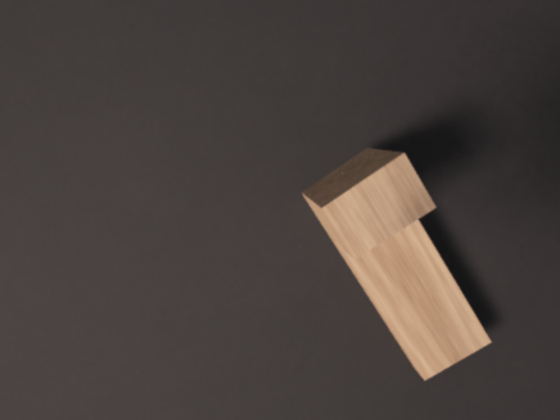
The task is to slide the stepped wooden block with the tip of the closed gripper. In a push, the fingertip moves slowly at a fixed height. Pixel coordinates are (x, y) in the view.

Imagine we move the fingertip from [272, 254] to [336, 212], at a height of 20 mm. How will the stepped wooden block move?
It slides, and turns clockwise by about 20° (seen from above).
